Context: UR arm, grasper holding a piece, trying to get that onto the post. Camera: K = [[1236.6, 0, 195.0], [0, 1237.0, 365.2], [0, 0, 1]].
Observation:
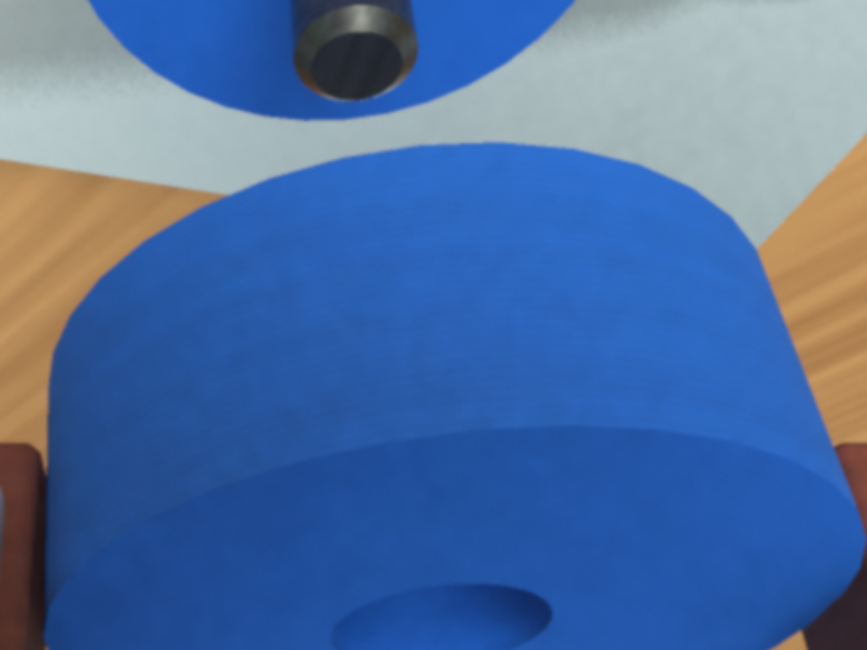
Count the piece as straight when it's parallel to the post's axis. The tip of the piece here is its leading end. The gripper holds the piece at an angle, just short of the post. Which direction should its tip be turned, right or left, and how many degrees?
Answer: Right, 3 degrees
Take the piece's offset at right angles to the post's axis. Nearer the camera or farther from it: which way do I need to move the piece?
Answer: Nearer the camera.
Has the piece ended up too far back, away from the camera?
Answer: Yes
